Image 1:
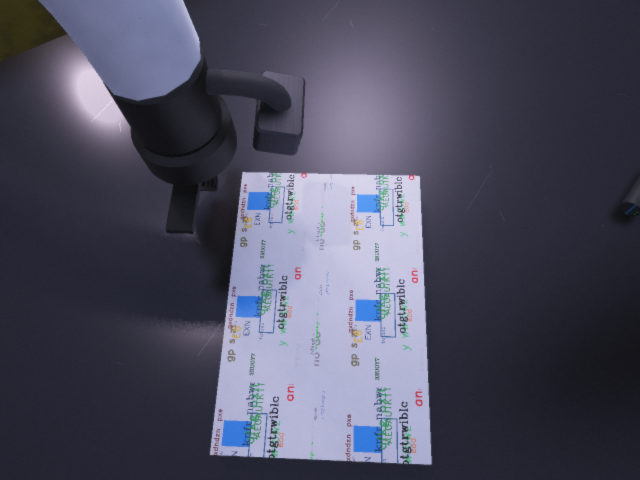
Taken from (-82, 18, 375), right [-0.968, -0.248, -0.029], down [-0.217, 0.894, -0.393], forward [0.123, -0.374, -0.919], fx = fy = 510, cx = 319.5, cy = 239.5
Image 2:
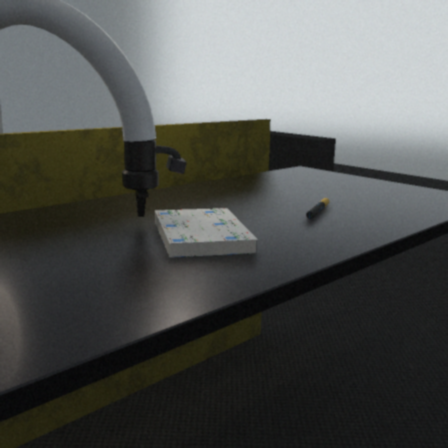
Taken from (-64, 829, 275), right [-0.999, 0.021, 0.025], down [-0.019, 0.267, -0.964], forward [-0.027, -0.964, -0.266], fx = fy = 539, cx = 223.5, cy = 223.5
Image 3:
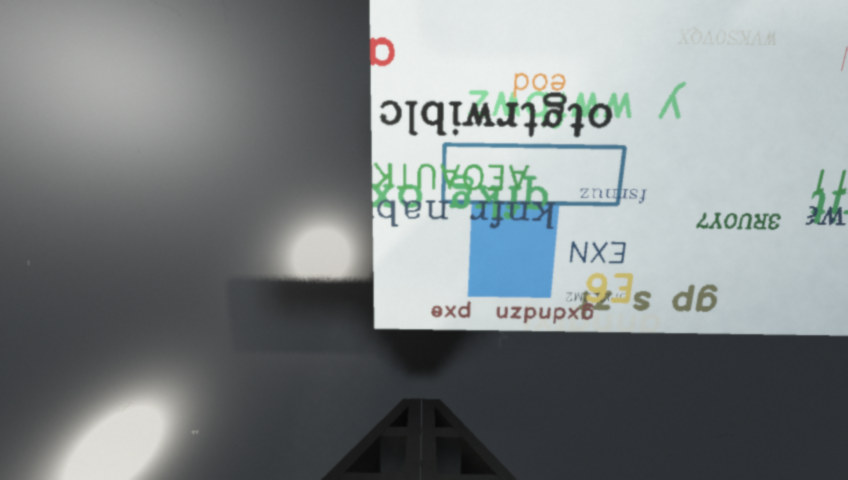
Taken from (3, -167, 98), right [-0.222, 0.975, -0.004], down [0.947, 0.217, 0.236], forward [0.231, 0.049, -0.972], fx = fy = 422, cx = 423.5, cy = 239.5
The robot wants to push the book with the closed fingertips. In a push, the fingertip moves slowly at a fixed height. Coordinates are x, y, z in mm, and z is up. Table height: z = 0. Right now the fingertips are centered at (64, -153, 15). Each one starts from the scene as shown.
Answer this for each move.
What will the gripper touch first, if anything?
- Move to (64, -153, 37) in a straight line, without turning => Nothing
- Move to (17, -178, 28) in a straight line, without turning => The book
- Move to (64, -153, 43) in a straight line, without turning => Nothing
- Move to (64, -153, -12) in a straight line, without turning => The table
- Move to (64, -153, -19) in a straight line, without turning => The table
